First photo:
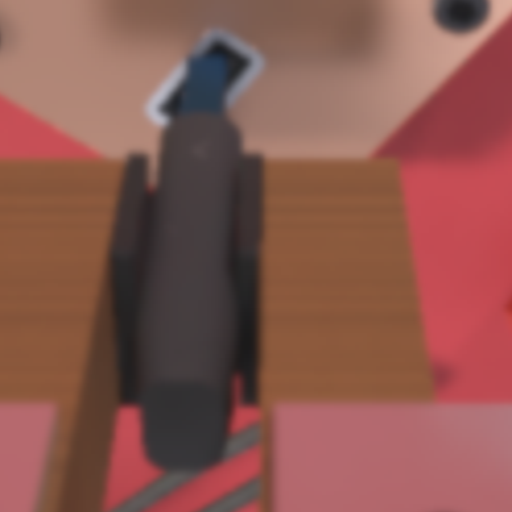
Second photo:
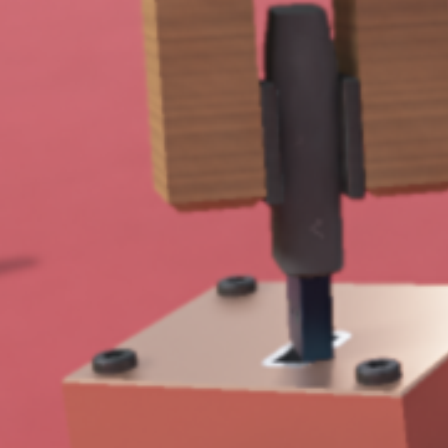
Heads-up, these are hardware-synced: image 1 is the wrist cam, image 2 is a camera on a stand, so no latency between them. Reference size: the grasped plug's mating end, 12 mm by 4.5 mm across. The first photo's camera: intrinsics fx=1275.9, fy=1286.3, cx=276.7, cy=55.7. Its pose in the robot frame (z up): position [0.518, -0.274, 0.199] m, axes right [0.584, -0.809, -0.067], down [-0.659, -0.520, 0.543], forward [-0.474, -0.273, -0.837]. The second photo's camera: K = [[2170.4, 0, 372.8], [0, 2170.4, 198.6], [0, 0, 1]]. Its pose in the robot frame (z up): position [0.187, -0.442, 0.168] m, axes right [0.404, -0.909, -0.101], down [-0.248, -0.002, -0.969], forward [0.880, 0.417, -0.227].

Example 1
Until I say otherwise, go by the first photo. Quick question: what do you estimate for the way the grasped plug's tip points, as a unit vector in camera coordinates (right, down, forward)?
[0.00, -0.55, 0.84]
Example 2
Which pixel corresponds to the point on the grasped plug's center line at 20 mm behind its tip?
(199, 213)
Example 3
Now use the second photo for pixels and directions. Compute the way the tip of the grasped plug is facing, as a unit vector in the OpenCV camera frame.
[0.04, 0.98, 0.22]
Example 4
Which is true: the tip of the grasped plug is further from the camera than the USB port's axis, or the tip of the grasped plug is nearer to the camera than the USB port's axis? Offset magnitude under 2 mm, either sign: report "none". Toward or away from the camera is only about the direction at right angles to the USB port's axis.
none
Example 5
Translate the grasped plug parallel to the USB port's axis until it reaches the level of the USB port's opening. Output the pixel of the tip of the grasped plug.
(311, 351)
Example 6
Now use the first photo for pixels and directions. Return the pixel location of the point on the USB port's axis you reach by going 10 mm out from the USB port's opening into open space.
(193, 139)
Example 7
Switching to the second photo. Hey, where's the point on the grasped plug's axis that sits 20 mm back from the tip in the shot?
(305, 207)
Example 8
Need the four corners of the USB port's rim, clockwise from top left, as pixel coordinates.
(269, 363), (309, 334), (343, 335), (304, 364)
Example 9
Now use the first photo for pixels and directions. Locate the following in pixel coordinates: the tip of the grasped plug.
(208, 98)
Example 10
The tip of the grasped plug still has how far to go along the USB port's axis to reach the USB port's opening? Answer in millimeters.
0.3 mm
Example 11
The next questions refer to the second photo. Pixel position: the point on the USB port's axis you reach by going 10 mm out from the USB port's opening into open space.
(299, 279)
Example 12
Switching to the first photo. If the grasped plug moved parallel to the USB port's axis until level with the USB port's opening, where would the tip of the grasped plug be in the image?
(208, 97)
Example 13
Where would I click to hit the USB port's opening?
(204, 86)
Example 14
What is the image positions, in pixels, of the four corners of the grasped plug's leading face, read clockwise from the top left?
(186, 54), (226, 54), (228, 141), (190, 141)
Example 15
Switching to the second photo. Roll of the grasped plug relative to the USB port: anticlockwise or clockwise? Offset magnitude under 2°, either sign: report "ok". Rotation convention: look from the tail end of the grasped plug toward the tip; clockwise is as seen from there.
Anticlockwise
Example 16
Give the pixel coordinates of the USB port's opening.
(307, 349)
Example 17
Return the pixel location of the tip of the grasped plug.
(311, 349)
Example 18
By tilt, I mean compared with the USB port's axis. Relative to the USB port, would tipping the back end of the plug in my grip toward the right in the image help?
No
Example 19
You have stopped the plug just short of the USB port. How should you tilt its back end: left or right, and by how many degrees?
Left, 4°
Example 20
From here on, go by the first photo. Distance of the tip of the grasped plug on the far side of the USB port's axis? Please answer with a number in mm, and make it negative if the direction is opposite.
1.4
